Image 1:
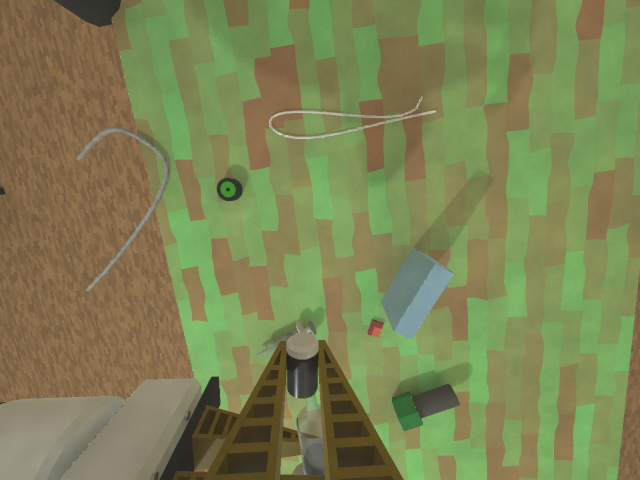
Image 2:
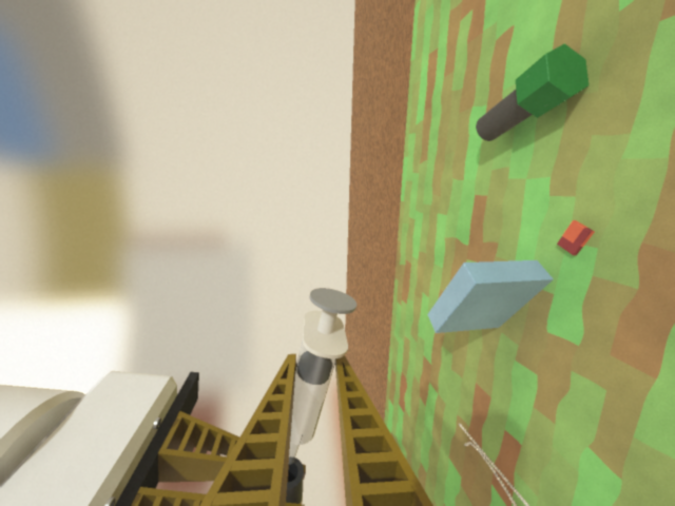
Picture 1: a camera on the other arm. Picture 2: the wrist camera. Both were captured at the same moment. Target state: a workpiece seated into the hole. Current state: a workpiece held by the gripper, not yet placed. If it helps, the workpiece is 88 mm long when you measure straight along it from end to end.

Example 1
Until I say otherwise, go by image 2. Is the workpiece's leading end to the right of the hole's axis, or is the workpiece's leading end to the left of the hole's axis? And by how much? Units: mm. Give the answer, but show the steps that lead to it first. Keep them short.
Leading end at [289, 459], hole at [289, 471]
Gap along the axis ≈ 3.5 mm
Pushed straight in, it lands at [289, 464]
Its miss has a component of 0.2 px right
Scale that way ≈ 2.09 px/mm
Offset = 0.2 / 2.09 = 0.1 mm
Answer: Right, 0.1 mm
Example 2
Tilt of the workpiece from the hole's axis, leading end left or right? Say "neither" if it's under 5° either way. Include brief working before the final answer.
Leading end at [289, 459]
50 mm back along its center line: [312, 375]
If it were straight, that would be at [290, 381]
The difference has a component of 22.4 px right
At about 2.31 px/mm, that's 22.4 / 2.31 = 9.7 mm
Its rear end leans asin(9.7 / 50) = 11° that way, so its leading end points left
Answer: Left
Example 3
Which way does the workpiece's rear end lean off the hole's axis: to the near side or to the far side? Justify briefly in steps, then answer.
Leading end at [289, 459]
50 mm back along its center line: [312, 375]
If it were straight, that would be at [290, 381]
The difference has a component of 6.7 px to the far side
At about 1.8 px/mm, that's 6.7 / 1.8 = 3.7 mm
Its rear end leans asin(3.7 / 50) = 4° that way, so its leading end points to the near side
Answer: Far side
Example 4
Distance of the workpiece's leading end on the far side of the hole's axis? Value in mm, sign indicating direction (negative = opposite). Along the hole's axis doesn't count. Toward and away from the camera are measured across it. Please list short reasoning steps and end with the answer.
Image 2: leading end at [289, 459], hole at [289, 471]
Image 1: leading end at [310, 392], hole at [302, 386]
Let g be the gap along the axis, d the offset away from image 2's camera, and s the offset to the right in image 2
s ≈ 0.1 mm
In image 2 it looks 4.8 mm out along the axis: 0.51 g + 0.86 d = 4.8
In image 1 it looks 2.7 mm out along the axis: 0.75 g + 0.05 d - 0.66 s = 2.7
Solving: g = 3.5 mm, d = 3.5 mm
Answer: +3.5
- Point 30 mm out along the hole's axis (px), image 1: [302, 439]
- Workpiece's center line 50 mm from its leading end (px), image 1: [317, 456]
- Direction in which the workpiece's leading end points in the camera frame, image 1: [-0.06, -0.92, -0.39]
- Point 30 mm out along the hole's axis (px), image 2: [289, 428]
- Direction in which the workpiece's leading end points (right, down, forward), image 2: [-0.25, 0.94, 0.24]
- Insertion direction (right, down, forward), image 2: [-0.07, 0.93, 0.35]
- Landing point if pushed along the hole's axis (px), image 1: [310, 386]
